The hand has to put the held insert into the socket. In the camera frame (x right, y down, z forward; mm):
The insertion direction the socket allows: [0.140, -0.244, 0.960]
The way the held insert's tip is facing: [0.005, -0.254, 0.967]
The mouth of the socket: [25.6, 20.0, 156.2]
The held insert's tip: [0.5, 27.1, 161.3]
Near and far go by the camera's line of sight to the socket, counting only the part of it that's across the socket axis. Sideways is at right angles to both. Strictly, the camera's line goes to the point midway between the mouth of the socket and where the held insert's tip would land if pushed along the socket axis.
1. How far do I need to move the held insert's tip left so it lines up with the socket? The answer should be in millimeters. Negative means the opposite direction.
-24

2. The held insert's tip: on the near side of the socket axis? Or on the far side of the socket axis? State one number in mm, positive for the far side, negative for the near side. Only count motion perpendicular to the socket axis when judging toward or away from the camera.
11

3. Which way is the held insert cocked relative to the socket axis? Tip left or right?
left
